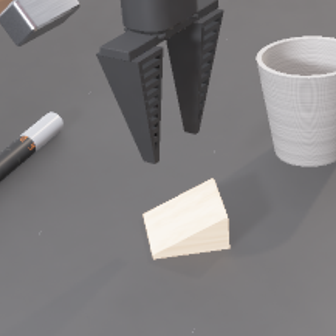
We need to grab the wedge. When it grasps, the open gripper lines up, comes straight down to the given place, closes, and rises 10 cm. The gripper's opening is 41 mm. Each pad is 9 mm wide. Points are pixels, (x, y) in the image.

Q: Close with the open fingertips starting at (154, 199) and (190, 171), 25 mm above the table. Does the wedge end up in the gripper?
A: No.
